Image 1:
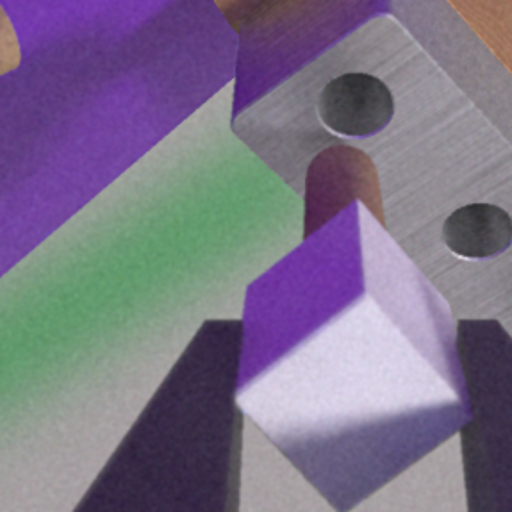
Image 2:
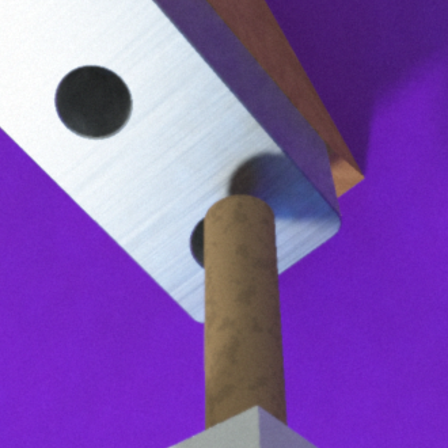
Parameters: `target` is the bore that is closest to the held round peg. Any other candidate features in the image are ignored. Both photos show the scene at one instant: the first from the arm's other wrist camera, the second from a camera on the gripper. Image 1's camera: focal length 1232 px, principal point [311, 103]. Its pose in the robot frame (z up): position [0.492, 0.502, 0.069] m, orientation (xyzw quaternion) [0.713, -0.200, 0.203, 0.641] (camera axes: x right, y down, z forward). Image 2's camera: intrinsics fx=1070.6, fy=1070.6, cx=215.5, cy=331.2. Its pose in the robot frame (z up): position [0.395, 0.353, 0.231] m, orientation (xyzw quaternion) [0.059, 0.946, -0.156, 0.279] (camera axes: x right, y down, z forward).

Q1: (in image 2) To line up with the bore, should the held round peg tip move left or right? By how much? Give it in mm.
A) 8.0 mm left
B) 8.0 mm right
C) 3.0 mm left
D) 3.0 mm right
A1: C
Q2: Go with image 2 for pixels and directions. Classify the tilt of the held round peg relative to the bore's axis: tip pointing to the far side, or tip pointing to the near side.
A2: near side
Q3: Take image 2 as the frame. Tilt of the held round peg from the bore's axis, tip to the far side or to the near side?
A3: near side
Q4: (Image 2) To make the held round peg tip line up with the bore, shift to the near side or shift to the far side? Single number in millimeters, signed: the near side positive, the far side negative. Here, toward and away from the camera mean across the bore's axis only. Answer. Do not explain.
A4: -10.5
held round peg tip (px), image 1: [341, 180]
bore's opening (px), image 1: [355, 106]
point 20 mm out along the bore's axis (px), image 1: [358, 164]
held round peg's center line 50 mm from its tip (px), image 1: [346, 277]
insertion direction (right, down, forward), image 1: [0.00, -0.54, 0.84]
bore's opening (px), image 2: [225, 243]
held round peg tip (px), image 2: [239, 220]
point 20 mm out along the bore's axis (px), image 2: [226, 290]
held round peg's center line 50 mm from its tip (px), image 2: [246, 425]
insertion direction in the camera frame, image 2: [0.00, -0.54, 0.84]
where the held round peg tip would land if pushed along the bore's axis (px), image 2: [238, 198]
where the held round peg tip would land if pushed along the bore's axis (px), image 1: [340, 150]
